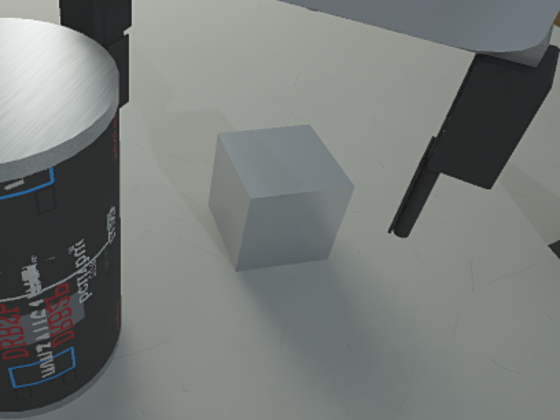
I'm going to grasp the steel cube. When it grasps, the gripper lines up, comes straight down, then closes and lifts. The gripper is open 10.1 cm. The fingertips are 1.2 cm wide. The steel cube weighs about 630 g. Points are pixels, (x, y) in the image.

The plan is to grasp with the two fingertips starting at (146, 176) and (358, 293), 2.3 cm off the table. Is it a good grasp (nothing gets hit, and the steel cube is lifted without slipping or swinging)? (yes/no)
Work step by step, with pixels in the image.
Way in: clear.
The fingers overlap it by 2.0 cm from their tips.
They meet a corner or a slope.
That's too steep for friction to hold.
Answer: no
